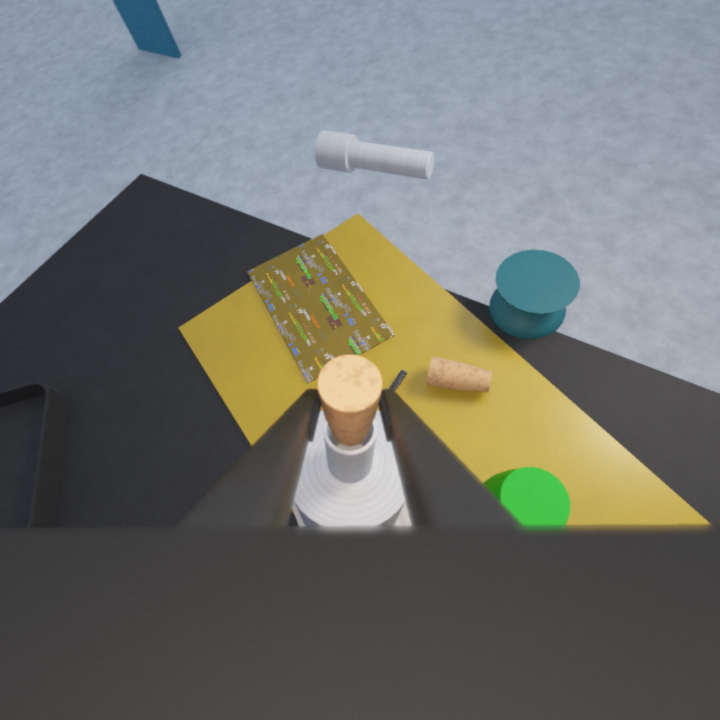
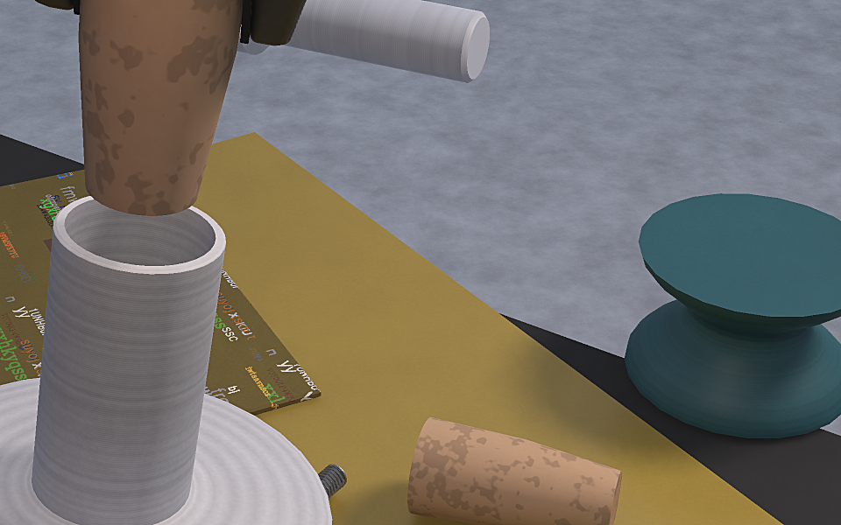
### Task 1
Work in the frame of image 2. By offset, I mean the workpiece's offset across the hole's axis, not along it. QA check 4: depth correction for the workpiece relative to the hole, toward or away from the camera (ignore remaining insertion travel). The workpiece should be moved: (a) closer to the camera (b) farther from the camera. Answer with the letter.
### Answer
b
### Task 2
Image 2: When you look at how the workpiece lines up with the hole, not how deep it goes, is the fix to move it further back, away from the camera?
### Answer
Yes
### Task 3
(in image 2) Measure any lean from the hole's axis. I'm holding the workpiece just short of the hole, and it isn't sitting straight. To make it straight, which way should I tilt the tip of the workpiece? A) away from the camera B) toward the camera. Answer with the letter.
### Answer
B
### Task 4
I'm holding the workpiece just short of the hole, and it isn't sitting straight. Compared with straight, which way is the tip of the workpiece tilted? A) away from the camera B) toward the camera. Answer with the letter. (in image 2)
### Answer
A
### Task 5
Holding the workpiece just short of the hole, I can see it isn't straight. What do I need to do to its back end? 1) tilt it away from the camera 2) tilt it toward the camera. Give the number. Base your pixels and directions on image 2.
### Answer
1
